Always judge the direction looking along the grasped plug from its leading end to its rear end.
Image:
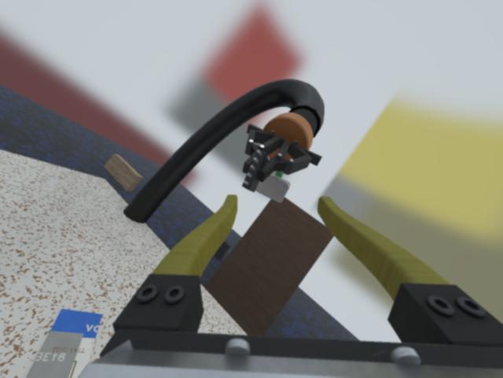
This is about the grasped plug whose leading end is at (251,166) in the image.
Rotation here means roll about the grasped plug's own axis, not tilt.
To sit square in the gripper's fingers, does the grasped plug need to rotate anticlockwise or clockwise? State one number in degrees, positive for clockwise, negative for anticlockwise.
6
